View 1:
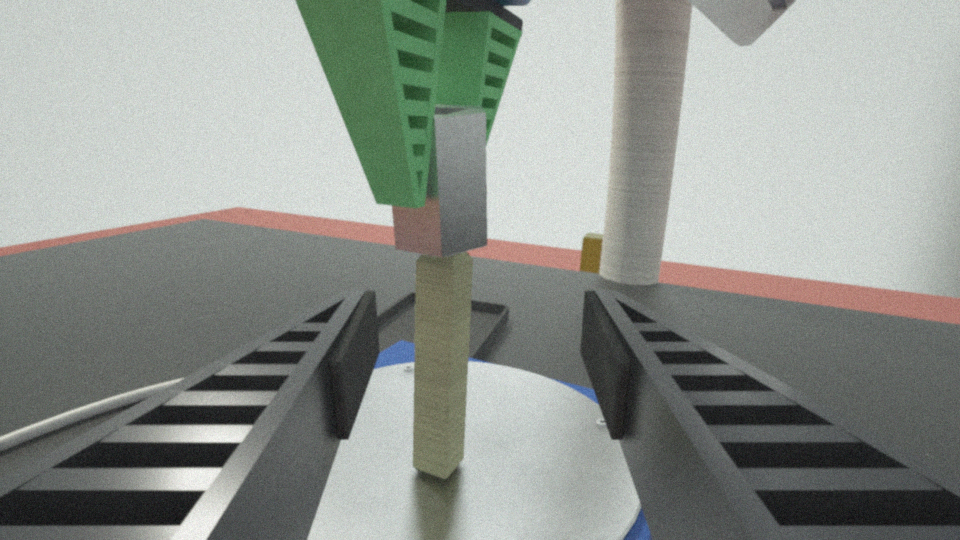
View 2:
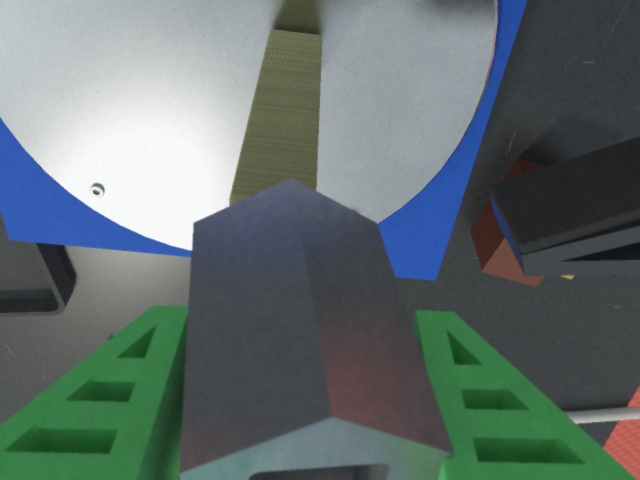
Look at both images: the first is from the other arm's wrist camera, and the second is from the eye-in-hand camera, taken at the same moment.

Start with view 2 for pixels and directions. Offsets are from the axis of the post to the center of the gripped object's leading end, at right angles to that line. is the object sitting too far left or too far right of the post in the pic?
too far right

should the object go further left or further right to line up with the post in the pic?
further left

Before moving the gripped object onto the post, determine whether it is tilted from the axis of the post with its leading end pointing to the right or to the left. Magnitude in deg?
left, 9°

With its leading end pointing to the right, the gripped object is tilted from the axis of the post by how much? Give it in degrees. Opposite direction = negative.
-9

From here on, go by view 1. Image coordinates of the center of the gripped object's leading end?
x=441, y=239

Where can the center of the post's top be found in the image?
x=445, y=252

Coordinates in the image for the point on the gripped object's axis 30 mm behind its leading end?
x=436, y=131

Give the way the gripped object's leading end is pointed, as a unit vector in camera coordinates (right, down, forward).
[0.02, 0.92, 0.40]

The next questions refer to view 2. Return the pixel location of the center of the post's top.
x=269, y=239

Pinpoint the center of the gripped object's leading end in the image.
x=283, y=260

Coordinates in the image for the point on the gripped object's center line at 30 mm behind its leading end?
x=308, y=452

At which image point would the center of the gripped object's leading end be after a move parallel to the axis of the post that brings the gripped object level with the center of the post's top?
x=285, y=241

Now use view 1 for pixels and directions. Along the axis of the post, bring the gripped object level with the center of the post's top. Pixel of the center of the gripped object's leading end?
x=441, y=254
